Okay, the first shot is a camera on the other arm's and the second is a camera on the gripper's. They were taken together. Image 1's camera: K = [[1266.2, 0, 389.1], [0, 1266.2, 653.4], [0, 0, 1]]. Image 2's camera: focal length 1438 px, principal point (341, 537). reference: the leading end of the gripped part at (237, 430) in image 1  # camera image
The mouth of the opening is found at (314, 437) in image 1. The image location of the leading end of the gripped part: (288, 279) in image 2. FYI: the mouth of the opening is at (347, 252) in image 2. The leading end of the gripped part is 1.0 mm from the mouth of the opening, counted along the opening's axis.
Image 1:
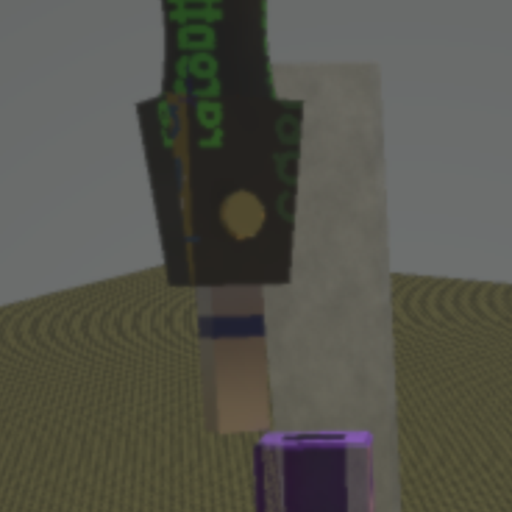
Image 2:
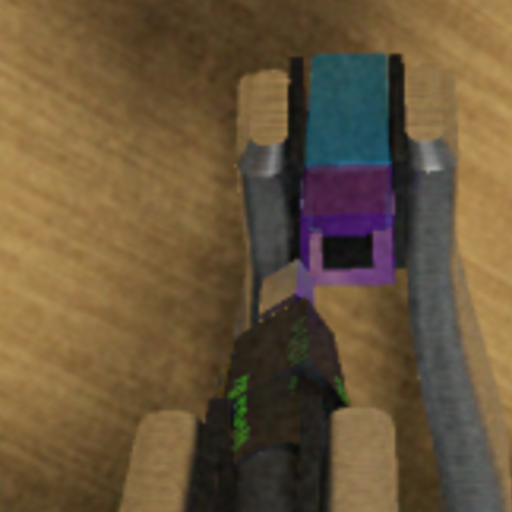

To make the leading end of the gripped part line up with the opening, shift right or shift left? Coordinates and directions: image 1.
right
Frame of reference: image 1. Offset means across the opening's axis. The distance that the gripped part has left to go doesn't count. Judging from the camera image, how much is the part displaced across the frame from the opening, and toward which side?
6 mm toward the left
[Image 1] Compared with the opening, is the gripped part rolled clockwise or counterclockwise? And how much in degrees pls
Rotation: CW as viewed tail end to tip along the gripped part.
32° counterclockwise
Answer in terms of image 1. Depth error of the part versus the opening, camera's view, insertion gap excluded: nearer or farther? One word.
nearer
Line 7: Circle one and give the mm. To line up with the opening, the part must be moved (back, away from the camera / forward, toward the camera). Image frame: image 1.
Back, away from the camera, 2 mm
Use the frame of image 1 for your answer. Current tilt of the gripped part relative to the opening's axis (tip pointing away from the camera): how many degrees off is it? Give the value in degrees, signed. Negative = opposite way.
0
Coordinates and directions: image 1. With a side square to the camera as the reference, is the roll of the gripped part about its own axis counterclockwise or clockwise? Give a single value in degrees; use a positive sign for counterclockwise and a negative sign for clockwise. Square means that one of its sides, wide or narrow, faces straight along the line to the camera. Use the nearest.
24
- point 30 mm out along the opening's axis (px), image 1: (300, 42)
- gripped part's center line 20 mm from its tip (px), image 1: (223, 167)
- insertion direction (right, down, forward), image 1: [0.02, 0.96, 0.29]
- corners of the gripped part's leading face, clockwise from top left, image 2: (262, 279), (298, 257), (315, 280), (279, 301)
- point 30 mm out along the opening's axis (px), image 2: (345, 414)
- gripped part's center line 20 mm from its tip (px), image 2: (280, 383)
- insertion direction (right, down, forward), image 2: [0.01, -0.62, 0.79]
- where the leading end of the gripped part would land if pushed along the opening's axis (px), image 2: (289, 275)
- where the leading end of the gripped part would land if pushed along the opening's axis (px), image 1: (237, 442)
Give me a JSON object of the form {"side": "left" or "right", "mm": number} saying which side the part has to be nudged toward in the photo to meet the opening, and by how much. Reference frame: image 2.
{"side": "right", "mm": 6}
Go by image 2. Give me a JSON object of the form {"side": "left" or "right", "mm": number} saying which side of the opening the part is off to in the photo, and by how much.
{"side": "left", "mm": 6}
